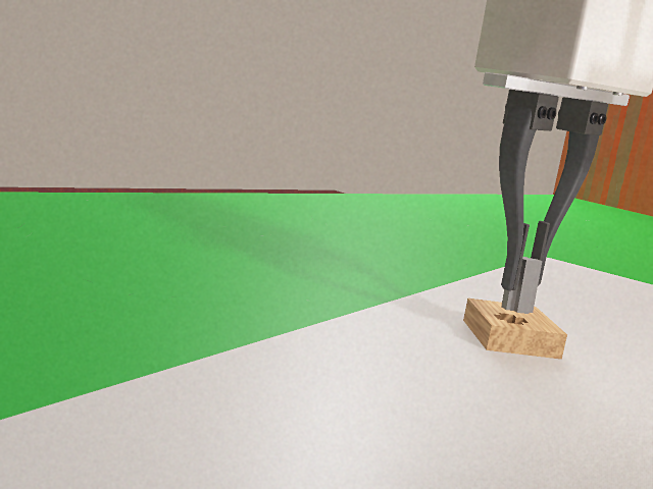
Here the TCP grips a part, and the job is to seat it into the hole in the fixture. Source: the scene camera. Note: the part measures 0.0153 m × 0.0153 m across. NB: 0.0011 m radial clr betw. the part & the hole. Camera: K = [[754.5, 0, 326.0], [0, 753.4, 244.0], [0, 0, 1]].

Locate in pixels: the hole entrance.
(510, 318)
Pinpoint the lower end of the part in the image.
(516, 310)
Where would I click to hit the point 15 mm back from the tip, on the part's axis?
(521, 282)
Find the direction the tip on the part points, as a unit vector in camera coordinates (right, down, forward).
[-0.14, 0.98, 0.12]
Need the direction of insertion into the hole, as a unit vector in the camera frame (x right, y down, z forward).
[-0.15, 0.97, 0.21]
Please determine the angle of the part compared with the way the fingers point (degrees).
7
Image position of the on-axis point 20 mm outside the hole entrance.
(518, 283)
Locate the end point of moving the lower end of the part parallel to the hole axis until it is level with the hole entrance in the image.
(514, 321)
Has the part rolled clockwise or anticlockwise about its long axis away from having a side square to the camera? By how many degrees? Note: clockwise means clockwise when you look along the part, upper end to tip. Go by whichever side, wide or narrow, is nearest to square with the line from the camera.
26° anticlockwise
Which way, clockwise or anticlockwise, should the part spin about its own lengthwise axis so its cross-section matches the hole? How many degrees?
5° clockwise
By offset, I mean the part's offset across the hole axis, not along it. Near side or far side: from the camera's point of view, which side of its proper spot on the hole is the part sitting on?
Near side
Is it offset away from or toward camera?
Toward
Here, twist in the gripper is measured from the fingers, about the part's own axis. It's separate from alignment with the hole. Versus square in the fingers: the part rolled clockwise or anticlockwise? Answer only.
clockwise
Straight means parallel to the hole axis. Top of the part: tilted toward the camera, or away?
Away
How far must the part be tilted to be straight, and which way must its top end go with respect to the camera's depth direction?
5 degrees, top end toward the camera
